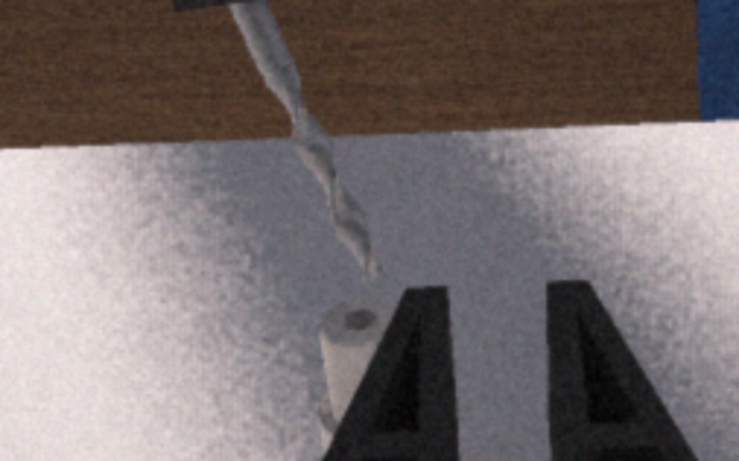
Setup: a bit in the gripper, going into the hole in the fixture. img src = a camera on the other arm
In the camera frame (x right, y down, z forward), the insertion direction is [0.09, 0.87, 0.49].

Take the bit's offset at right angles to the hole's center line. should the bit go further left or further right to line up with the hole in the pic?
further left
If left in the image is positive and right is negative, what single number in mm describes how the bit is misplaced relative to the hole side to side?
-3 mm
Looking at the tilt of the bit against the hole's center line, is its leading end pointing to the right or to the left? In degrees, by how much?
15.7° right
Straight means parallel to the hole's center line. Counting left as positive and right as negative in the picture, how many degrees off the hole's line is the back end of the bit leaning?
15.7°
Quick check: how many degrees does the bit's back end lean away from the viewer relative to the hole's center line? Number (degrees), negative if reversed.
+15.2
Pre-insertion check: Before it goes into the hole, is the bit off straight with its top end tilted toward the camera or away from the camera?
Its top end is tilted 15.2° away from the camera.
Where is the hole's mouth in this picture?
(359, 319)
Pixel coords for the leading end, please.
(373, 274)
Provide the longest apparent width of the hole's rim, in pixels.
35
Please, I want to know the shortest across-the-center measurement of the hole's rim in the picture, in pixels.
20
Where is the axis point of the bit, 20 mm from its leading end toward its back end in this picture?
(311, 141)
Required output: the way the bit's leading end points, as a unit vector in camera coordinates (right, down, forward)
[0.39, 0.89, 0.25]
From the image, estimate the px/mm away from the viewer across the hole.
4.3
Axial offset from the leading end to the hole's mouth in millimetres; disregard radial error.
7 mm
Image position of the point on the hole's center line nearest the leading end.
(352, 277)
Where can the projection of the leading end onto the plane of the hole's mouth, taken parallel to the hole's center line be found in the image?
(379, 316)
